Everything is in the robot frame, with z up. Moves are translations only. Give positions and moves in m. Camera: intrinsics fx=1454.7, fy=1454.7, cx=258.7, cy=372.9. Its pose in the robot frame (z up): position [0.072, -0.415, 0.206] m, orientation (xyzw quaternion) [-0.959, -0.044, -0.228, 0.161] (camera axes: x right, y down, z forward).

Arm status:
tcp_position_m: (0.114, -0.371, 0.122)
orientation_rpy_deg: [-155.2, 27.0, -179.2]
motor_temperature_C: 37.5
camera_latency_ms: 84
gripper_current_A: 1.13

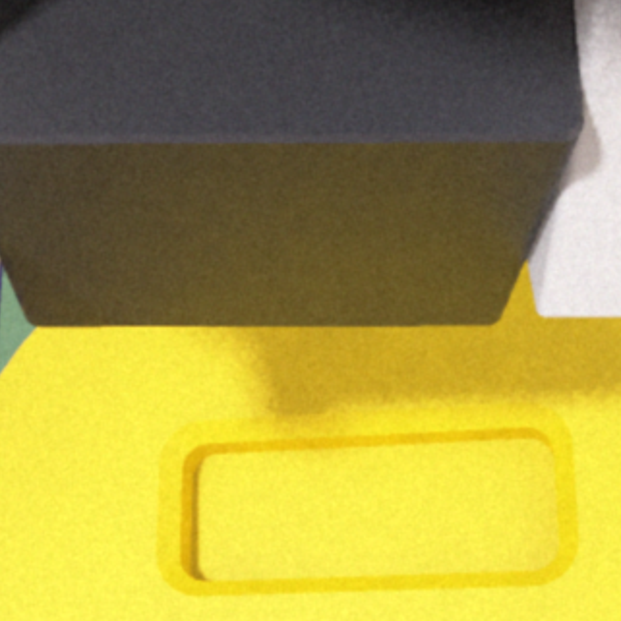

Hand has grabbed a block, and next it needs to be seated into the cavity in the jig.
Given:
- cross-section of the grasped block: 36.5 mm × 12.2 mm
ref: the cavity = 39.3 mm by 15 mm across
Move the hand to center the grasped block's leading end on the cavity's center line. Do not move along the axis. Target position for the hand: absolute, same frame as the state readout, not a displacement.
(0.115, -0.380, 0.123)
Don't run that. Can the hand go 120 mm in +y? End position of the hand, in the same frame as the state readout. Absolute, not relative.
(0.114, -0.251, 0.122)
